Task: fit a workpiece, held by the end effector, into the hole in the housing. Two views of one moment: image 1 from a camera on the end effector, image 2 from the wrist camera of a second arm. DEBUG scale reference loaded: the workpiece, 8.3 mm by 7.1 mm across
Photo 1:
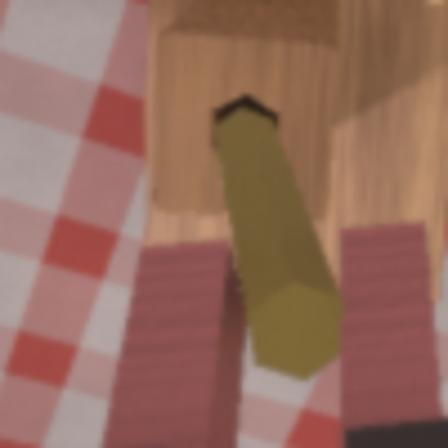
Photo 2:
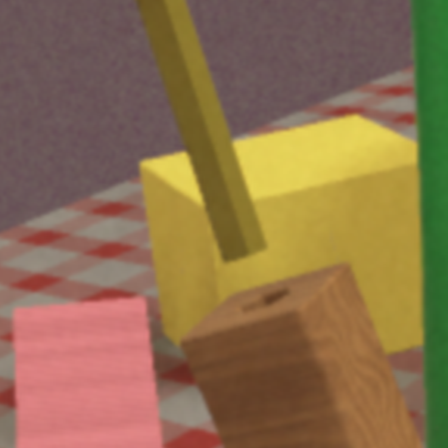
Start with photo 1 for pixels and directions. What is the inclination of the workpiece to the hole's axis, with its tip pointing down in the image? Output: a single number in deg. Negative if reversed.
-1
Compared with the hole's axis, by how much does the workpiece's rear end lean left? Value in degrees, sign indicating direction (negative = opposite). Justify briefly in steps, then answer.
Tip at [245, 140]
50 mm back along its center line: [282, 272]
If it were straight, that would be at [197, 271]
The difference has a component of 83.8 px right
At about 12.0 px/mm, that's 83.8 / 12.0 = 7.0 mm
Its rear end leans asin(7.0 / 50) = 8° that way, so its tip points left
Final answer: -8
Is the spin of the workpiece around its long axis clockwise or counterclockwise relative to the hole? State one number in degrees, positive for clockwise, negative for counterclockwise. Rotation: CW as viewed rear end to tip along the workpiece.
-9
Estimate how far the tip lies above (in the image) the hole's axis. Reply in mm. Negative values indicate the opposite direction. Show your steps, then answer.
Tip at [245, 140], hole at [245, 130]
Gap along the axis ≈ 7.9 mm
Pushed straight in, it lands at [250, 126]
Its miss has a component of 3.2 px up in the image
Scale that way ≈ 7.59 px/mm
Offset = 3.2 / 7.59 = 0.4 mm
Final answer: 0.4
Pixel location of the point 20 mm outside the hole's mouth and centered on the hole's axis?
[230, 167]
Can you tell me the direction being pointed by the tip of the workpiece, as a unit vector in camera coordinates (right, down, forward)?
[-0.28, -0.29, 0.92]
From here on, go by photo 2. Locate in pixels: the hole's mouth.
[264, 300]
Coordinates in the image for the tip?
[245, 256]
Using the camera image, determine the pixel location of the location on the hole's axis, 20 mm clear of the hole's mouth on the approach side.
[218, 189]
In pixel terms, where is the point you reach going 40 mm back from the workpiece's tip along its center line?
[167, 23]
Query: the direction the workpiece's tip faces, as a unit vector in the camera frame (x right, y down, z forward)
[0.31, 0.94, 0.09]
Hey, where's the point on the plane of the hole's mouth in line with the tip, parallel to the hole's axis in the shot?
[263, 299]
